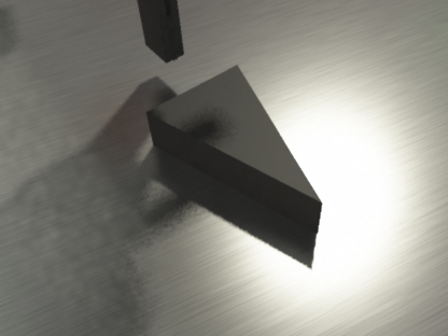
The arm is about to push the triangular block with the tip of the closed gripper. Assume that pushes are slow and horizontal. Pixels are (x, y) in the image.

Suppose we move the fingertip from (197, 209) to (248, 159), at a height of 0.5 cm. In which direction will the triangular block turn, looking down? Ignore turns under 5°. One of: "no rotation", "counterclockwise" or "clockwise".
counterclockwise
